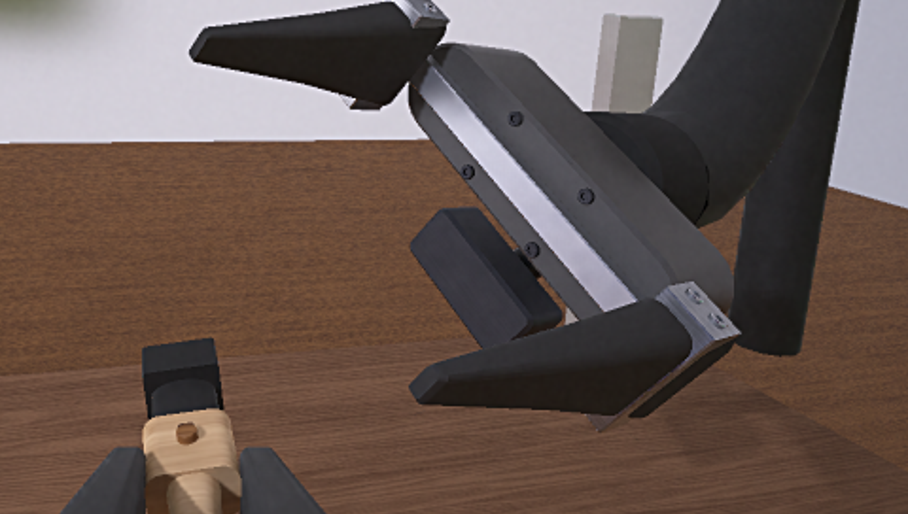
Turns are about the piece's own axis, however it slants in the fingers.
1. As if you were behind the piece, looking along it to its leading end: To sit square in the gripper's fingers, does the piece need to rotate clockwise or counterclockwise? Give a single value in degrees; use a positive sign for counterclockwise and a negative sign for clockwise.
-7

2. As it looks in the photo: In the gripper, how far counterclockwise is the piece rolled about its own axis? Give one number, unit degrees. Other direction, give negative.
7

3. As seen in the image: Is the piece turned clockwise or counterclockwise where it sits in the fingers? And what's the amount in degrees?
7 degrees counterclockwise

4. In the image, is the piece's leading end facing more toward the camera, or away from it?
away

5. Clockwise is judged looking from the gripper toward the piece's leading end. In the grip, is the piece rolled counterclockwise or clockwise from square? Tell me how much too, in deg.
7 degrees counterclockwise
